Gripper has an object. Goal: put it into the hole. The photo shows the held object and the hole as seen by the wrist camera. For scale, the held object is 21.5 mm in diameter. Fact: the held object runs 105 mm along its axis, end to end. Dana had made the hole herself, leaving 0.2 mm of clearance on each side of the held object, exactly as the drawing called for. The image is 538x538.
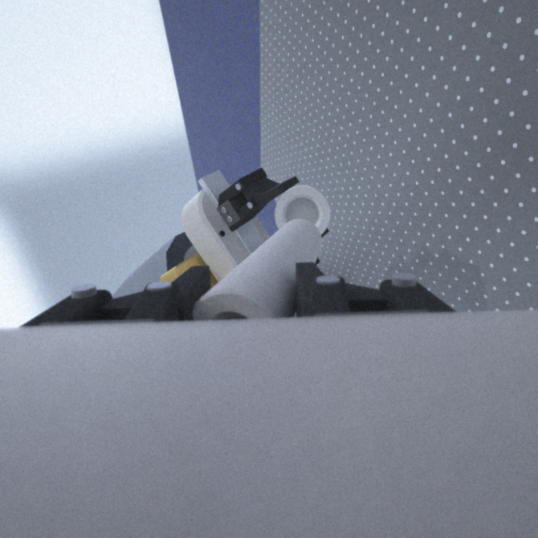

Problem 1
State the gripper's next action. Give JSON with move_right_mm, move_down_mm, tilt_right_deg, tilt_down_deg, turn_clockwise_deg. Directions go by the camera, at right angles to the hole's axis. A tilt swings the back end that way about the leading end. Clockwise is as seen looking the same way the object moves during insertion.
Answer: {"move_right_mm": 2.9, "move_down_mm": -4.7, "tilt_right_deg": 9, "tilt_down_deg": 0, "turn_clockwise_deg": 0}

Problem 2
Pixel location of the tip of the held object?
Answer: [299, 241]

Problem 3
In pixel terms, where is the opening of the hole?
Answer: [302, 214]

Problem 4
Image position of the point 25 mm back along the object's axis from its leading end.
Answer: [291, 253]

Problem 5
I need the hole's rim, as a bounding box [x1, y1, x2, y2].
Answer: [285, 197, 319, 231]

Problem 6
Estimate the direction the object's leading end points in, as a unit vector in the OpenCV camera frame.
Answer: [0.20, -0.27, 0.94]

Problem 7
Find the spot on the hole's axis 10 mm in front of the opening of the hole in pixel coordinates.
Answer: [302, 217]

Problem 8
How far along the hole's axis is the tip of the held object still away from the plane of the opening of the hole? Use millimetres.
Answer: Hard to tell when looking along the axis: about 48 to 73 mm. A look from the side would help.

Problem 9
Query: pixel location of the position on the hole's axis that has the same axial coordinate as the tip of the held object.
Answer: [305, 231]

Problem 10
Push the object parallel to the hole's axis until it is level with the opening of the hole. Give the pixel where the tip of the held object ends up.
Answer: [297, 222]

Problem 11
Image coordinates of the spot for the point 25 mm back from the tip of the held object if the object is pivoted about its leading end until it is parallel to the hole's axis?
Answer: [300, 252]
